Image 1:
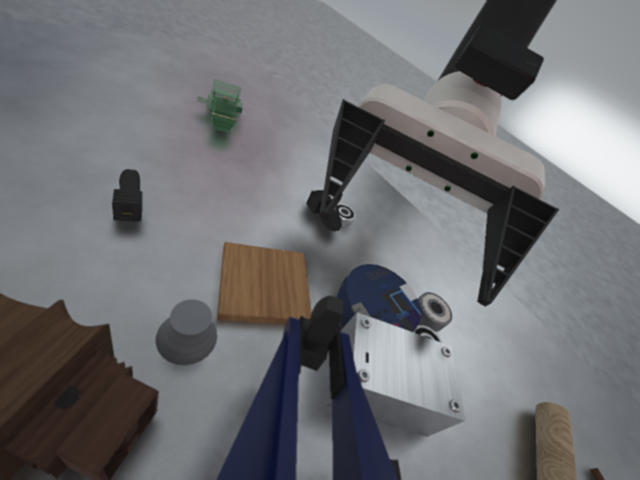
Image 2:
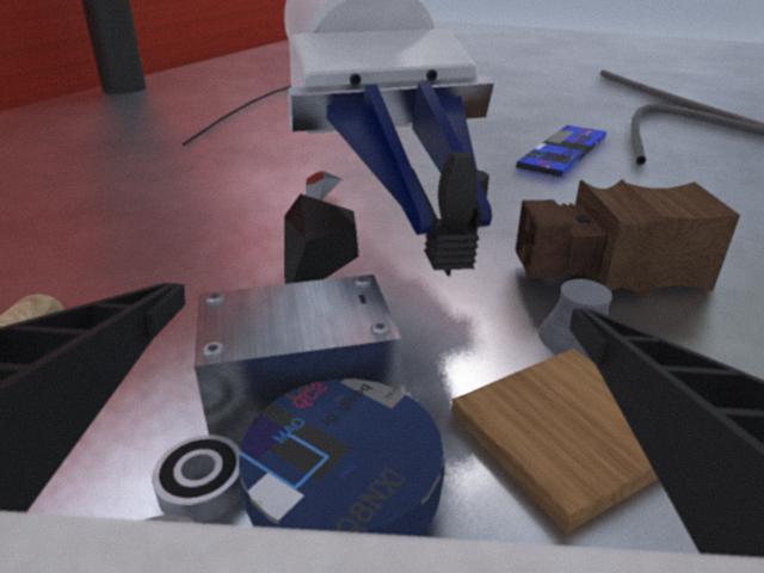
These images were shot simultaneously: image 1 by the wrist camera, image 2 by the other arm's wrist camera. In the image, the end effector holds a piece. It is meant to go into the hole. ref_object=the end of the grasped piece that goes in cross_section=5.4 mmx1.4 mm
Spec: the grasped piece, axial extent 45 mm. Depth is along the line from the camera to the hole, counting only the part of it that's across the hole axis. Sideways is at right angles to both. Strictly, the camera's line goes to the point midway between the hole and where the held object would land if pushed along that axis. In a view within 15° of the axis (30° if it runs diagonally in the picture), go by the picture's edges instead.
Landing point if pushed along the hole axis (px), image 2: (446, 274)
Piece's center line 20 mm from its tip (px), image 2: (453, 223)

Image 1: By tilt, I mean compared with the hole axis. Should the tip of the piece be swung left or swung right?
It should be swung left.

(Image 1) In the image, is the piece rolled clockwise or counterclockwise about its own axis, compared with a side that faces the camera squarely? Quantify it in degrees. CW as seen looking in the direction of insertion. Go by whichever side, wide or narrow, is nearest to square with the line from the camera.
Hard to tell from this view: somewhere between 11.0° counterclockwise and 38.0° counterclockwise. I'd look again from closer, or from another side.
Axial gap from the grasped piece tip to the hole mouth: 1 mm

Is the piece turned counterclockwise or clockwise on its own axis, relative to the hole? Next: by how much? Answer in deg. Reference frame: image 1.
Can't tell exactly from this view: somewhere between 11.0° clockwise and 17.0° counterclockwise. I'd look again from closer, or from another side.

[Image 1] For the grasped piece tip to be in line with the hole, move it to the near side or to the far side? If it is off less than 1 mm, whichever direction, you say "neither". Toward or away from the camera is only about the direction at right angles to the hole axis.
Far side

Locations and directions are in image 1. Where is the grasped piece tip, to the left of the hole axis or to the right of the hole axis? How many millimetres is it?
23 mm left

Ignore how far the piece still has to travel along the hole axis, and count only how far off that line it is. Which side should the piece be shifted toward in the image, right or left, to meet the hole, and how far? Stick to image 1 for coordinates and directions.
Right, 23 mm
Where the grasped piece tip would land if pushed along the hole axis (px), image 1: (301, 355)
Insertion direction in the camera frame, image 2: [0.00, 0.85, 0.52]
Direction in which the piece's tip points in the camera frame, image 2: [-0.05, 0.86, 0.51]
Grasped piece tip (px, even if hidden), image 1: (302, 355)
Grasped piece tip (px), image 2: (447, 272)
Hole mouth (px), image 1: (367, 357)
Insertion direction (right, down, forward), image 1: [-0.36, 0.65, 0.66]
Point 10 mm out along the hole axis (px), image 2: (362, 274)

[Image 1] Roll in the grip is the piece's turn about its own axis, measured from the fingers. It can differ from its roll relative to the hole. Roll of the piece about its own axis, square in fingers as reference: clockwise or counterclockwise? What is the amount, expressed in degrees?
Can't tell exactly from this view: somewhere between 23.0° clockwise and 5.0° counterclockwise. A closer look or another angle would help.
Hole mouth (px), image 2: (362, 299)

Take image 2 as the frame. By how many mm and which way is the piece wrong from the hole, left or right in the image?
30 mm right

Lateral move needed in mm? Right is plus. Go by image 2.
-30 mm

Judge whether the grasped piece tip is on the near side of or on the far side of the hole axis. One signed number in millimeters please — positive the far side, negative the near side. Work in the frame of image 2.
19

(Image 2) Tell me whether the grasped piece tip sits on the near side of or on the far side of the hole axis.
Far side
